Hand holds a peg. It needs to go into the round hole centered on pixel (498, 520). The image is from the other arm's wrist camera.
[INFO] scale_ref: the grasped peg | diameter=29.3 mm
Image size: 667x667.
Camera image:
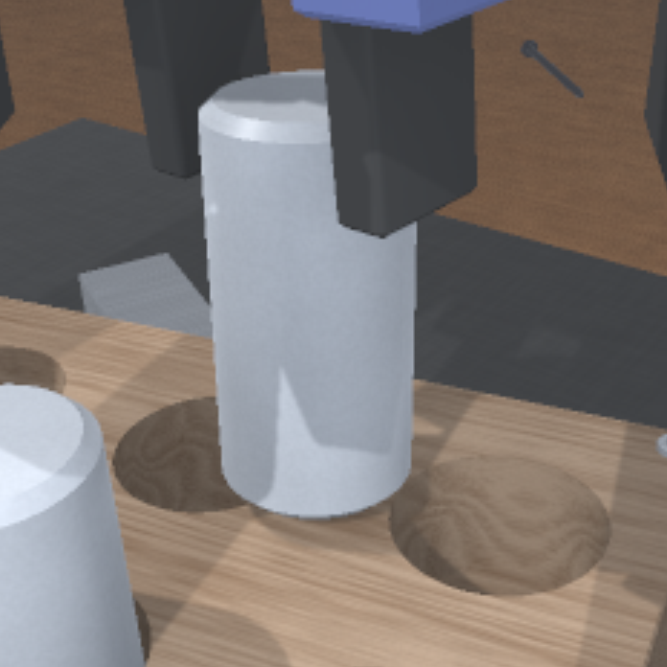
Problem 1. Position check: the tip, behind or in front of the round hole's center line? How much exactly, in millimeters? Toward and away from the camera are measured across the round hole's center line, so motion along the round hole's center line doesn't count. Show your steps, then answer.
Tip at (316, 471), round hole at (498, 520)
Gap along the axis ≈ 2.9 mm
Pushed straight in, it lands at (317, 485)
Its miss has a component of 35.6 px away from the viewer
Scale that way ≈ 4.13 px/mm
Offset = 35.6 / 4.13 = 8.6 mm
=> 8.6 mm behind
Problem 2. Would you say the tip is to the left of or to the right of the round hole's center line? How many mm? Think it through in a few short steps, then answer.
Tip at (316, 471), round hole at (498, 520)
Gap along the axis ≈ 2.9 mm
Pushed straight in, it lands at (317, 485)
Its miss has a component of 179.7 px to the left
Scale that way ≈ 6.56 px/mm
Offset = 179.7 / 6.56 = 27.4 mm
=> 27.4 mm left
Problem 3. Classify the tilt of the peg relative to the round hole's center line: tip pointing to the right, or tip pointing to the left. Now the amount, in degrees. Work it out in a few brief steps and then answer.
Tip at (316, 471)
50 mm back along its center line: (309, 163)
If it were straight, that would be at (296, 172)
The difference has a component of 11.6 px to the right
At about 7.4 px/mm, that's 11.6 / 7.4 = 1.6 mm
Its tail end leans asin(1.6 / 50) = 2° that way, so its tip points to the left
=> 2° left
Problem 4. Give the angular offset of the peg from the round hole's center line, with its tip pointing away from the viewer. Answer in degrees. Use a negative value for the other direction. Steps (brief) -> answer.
Tip at (316, 471)
50 mm back along its center line: (309, 163)
If it were straight, that would be at (296, 172)
The difference has a component of 9.4 px away from the viewer
At about 2.92 px/mm, that's 9.4 / 2.92 = 3.2 mm
Its tail end leans asin(3.2 / 50) = 4° that way, so its tip points toward the viewer
=> -4
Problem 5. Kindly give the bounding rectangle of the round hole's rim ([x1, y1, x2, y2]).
[388, 454, 610, 596]
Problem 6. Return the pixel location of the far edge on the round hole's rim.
(490, 454)
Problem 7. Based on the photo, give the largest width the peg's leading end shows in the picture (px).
161
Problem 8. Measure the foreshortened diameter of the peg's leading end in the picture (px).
90
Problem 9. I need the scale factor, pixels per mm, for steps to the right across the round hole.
6.8
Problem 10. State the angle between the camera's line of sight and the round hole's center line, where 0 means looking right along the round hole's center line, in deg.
50
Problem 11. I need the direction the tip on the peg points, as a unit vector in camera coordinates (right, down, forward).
[0.03, 0.88, 0.47]
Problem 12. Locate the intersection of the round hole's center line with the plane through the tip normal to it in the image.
(498, 504)
